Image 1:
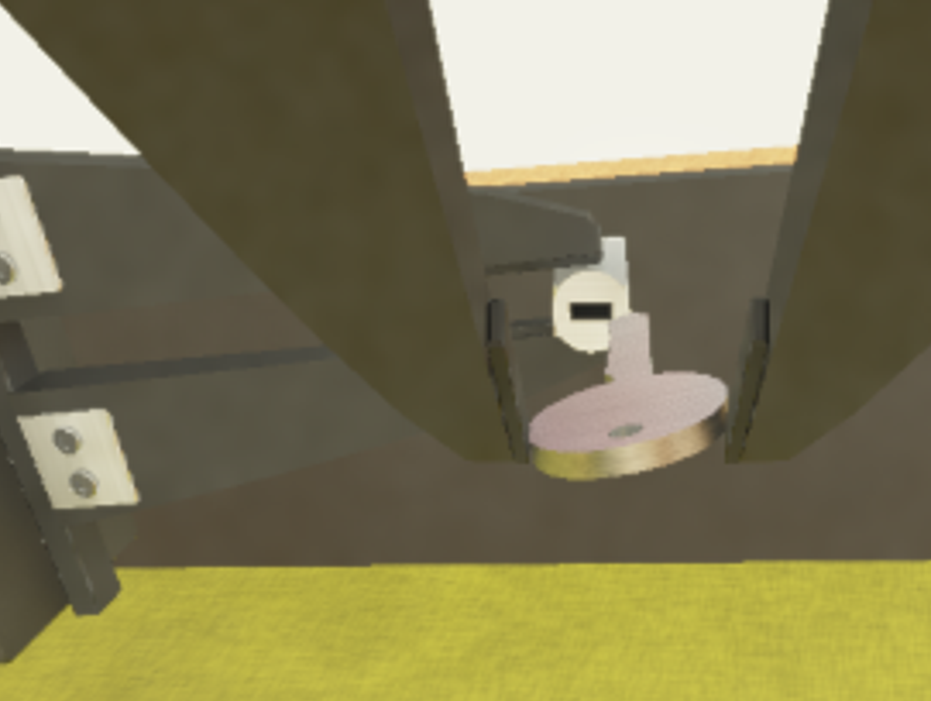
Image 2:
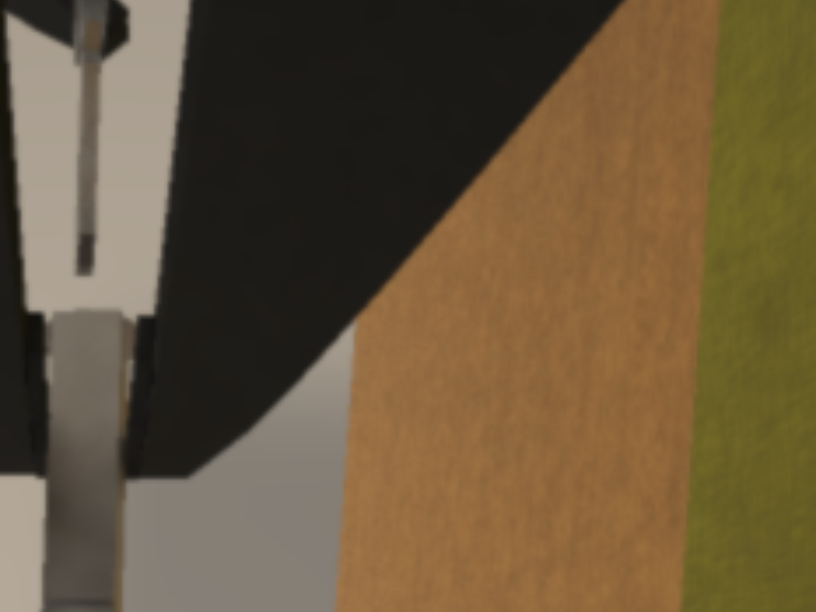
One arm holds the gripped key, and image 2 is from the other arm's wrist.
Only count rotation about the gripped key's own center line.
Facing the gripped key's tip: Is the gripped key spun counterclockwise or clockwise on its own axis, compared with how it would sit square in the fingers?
clockwise
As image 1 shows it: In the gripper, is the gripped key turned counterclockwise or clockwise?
counterclockwise
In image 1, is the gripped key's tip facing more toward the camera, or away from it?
away
